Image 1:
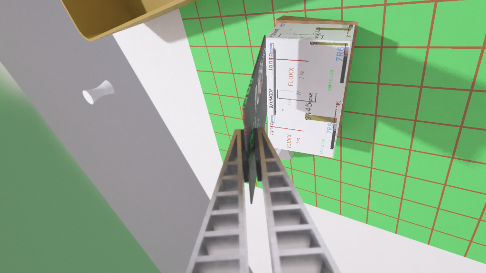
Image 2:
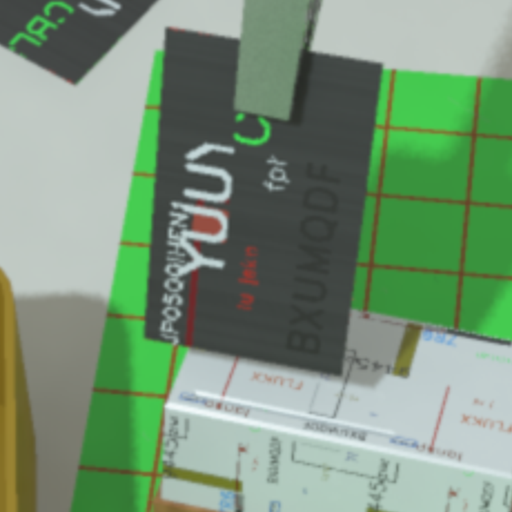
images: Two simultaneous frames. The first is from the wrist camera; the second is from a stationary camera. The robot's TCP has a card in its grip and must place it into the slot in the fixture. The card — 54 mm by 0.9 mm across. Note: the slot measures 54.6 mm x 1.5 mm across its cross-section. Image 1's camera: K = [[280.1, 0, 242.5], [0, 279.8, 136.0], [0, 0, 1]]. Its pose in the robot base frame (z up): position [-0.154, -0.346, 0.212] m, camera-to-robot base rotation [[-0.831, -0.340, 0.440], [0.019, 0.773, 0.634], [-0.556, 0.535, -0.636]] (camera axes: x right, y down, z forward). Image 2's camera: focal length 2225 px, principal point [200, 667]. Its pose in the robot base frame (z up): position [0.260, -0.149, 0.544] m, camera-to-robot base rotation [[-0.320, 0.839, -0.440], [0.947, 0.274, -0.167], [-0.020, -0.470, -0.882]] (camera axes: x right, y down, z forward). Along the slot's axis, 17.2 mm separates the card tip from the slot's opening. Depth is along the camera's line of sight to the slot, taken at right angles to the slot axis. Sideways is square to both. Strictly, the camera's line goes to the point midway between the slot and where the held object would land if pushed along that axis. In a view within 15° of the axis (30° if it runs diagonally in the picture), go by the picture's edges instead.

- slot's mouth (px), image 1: [274, 84]
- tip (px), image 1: [265, 76]
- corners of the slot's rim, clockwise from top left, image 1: [273, 50], [275, 50], [275, 115], [274, 114]
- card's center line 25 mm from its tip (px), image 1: [262, 93]
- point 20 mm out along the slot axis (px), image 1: [267, 98]
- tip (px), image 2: [242, 357]
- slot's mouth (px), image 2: [293, 414]
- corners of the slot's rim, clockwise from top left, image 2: [199, 393], [390, 432], [388, 436], [198, 396]
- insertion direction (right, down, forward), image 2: [-0.04, 0.66, 0.75]
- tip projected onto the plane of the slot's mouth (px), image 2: [238, 406]
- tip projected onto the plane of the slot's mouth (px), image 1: [272, 65]
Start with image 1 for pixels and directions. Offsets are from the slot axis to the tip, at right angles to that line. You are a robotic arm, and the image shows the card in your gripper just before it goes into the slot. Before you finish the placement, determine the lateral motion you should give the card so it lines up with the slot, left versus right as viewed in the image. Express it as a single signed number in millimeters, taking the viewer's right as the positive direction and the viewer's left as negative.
+8 mm
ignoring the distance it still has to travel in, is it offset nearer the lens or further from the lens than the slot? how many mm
nearer the lens, 12 mm
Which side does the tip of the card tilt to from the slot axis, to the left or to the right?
left
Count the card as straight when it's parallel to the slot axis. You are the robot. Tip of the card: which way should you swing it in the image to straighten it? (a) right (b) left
a
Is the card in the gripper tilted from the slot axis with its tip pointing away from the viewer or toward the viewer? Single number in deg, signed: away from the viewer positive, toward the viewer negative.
6.3
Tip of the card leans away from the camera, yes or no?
Yes
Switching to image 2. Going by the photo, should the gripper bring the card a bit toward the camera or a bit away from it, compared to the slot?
A bit toward the camera, 2 mm.
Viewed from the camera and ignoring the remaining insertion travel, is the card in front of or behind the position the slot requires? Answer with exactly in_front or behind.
behind
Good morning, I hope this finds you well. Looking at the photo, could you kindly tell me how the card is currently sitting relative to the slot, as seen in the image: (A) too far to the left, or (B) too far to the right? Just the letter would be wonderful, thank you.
A
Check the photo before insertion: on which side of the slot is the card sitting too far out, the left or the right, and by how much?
The left, 15 mm
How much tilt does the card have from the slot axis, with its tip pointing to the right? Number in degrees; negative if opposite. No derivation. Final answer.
-1.3
